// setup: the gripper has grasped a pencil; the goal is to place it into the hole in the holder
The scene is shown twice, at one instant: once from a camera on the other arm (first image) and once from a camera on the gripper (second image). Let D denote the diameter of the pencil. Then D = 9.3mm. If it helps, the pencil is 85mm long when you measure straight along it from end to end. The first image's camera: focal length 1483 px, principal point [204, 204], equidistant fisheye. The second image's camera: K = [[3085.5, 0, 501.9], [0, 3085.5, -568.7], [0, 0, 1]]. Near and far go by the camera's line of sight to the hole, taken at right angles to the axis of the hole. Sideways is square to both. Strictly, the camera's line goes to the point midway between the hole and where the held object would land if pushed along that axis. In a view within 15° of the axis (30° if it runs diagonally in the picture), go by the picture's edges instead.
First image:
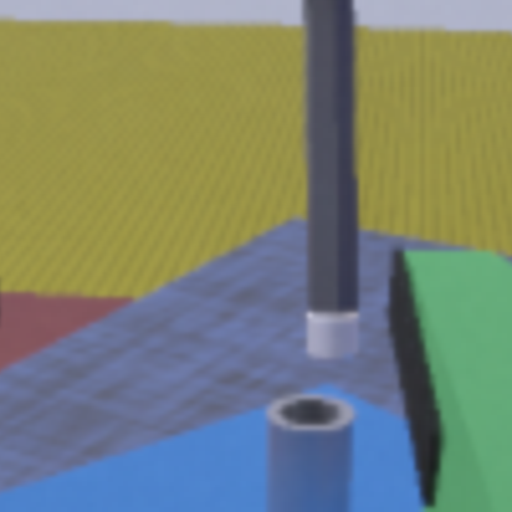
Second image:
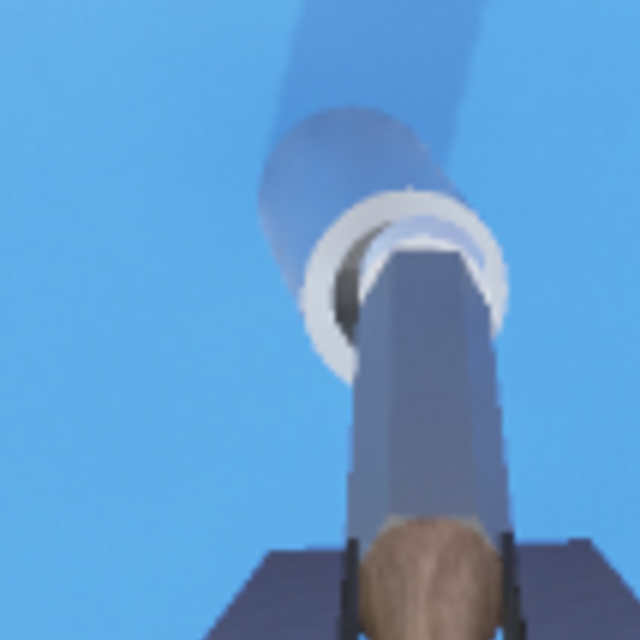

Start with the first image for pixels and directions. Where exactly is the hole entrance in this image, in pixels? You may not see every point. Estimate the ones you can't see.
[310, 412]
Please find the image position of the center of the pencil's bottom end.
[333, 356]
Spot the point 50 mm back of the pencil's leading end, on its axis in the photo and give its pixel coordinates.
[329, 73]
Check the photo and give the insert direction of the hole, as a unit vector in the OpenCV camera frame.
[0.00, 0.96, 0.29]
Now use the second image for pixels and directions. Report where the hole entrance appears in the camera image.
[405, 293]
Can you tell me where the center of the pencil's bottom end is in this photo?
[423, 276]
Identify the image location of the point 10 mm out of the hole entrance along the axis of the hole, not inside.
[426, 328]
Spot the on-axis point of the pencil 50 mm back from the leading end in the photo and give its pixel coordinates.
[428, 498]
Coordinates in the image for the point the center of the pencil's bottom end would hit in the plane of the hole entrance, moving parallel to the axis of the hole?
[402, 242]
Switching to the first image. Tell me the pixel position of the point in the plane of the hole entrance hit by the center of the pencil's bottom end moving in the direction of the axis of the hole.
[331, 410]
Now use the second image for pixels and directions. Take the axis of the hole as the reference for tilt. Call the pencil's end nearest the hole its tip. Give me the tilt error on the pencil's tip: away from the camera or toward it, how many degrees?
Away from the camera, 4.7°
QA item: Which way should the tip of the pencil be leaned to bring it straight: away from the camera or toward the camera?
The tip should be leaned 4.7° toward the camera.
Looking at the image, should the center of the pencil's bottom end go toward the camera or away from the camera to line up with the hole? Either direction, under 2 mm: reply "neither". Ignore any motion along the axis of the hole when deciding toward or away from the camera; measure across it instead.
away
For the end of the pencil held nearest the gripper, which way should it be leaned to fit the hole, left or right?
right
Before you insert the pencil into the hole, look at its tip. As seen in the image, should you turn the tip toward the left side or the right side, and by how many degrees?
The left side, 7.4 degrees
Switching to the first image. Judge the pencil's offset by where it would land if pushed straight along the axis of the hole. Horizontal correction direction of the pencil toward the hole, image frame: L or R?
L
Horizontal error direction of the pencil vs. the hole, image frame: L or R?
R
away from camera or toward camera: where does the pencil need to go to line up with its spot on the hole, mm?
toward camera, 1.2 mm
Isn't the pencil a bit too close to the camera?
No
